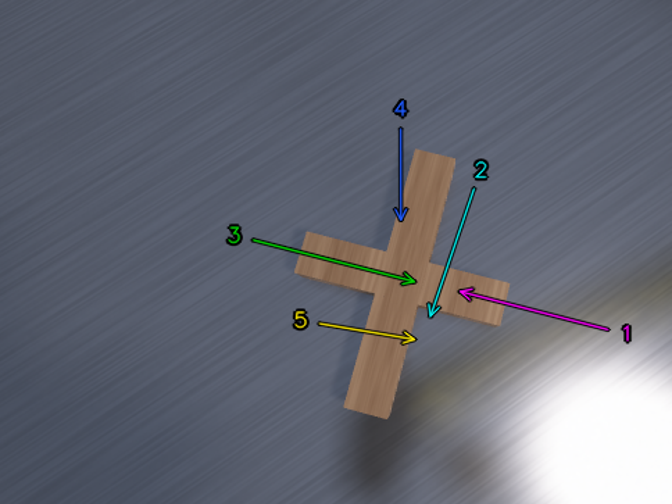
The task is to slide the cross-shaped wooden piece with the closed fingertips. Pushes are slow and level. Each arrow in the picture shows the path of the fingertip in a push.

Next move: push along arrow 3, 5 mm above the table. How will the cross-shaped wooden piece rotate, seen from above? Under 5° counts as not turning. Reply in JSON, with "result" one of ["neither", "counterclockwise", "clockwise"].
{"result": "neither"}
